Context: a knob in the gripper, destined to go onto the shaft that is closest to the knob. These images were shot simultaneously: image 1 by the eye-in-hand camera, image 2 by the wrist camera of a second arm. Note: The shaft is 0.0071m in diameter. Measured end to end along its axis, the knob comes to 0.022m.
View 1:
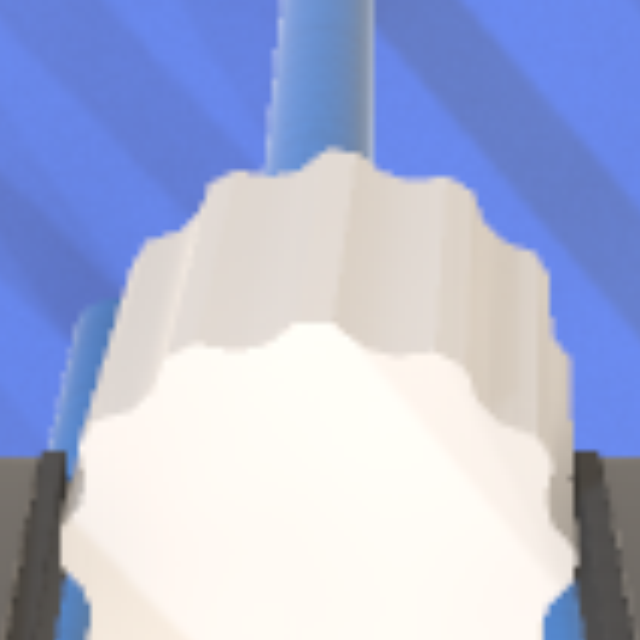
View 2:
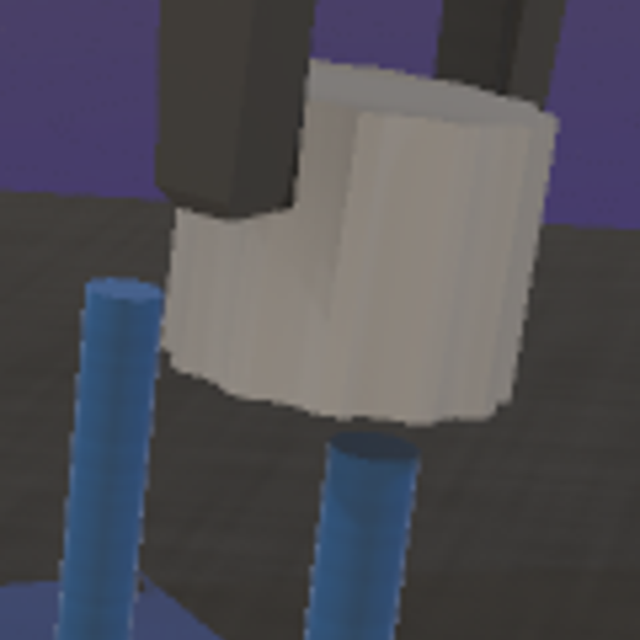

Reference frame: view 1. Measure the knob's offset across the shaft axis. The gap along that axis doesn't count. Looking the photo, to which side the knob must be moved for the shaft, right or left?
Left

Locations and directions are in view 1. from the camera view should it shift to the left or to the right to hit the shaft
to the left

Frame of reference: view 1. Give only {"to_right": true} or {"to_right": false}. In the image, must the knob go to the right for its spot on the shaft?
{"to_right": false}

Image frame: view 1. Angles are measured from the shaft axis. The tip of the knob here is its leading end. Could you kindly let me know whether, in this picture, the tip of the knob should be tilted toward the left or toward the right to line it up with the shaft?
The tip should be tilted toward the left.

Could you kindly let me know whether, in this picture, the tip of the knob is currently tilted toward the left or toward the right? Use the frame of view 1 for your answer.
The tip is tilted toward the right.

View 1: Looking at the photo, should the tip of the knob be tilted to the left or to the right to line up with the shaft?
To the left.

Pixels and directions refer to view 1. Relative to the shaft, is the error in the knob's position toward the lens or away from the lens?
Away from the lens

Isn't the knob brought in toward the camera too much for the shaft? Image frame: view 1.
No
